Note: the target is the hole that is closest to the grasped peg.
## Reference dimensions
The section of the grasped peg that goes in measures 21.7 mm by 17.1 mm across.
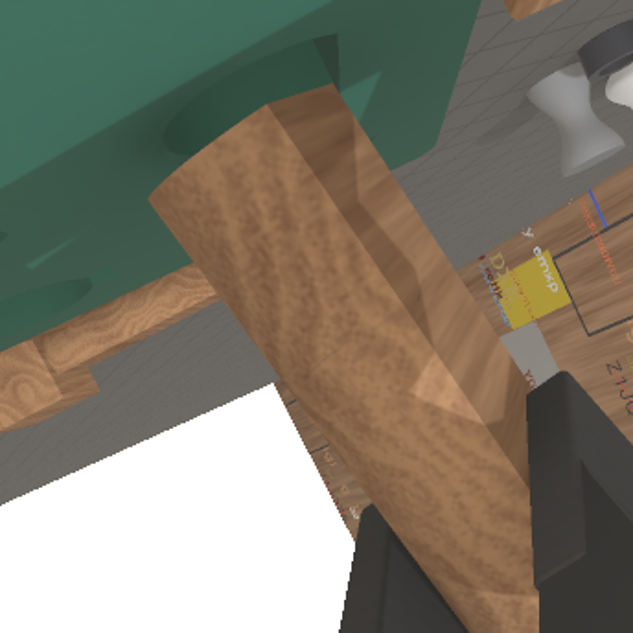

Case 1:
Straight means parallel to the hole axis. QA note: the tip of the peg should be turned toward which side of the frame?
Right

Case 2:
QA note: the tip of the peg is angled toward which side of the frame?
Left

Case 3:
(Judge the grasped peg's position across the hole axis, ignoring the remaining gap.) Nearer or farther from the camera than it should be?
nearer

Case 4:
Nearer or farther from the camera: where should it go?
farther

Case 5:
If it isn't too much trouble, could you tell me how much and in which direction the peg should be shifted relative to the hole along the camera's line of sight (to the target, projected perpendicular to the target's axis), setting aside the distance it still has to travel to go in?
2.8 mm away from the camera

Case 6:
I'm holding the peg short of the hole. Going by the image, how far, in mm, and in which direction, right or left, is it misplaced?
3.5 mm, left

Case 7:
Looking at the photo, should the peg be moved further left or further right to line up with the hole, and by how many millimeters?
Further right, 3.5 mm

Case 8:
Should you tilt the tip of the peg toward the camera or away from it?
away
